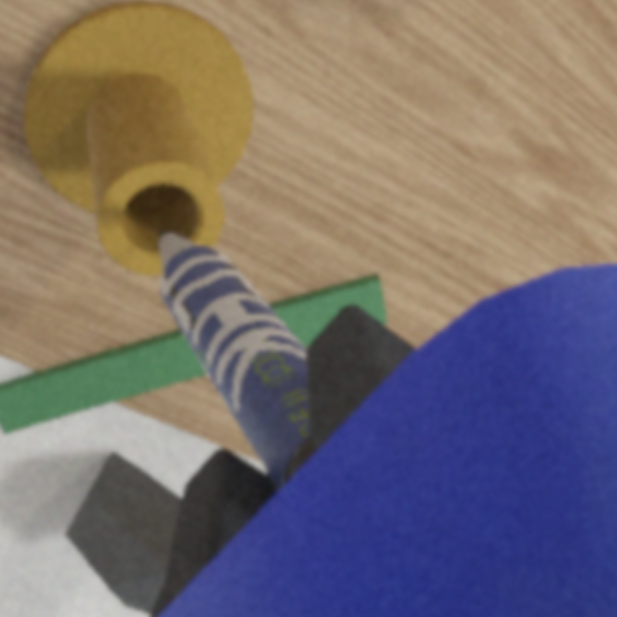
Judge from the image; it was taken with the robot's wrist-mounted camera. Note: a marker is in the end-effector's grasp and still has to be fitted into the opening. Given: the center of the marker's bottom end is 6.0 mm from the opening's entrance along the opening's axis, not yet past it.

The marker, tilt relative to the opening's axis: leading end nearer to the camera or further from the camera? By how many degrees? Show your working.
Leading end at [161, 232]
50 mm back along its center line: [223, 319]
If it were straight, that would be at [193, 367]
The difference has a component of 36.7 px nearer to the camera
At about 5.06 px/mm, that's 36.7 / 5.06 = 7.3 mm
Its rear end leans asin(7.3 / 50) = 8° that way, so its leading end points further from the camera
=> 8° further

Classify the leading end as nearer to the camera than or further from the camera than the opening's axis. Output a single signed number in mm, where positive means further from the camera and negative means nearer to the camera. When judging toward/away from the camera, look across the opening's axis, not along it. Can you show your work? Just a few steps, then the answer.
Leading end at [161, 232], opening at [160, 221]
Gap along the axis ≈ 6.0 mm
Pushed straight in, it lands at [158, 219]
Its miss has a component of 1.7 px nearer to the camera
Scale that way ≈ 4.2 px/mm
Offset = 1.7 / 4.2 = 0.4 mm
=> -0.4

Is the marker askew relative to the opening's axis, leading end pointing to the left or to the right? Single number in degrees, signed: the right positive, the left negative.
-8
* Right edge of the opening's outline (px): [199, 211]
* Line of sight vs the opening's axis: 27°
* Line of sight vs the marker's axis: 20°
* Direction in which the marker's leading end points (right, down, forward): [-0.34, -0.45, 0.83]
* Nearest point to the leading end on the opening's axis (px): [163, 233]
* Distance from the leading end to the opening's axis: 0.6 mm
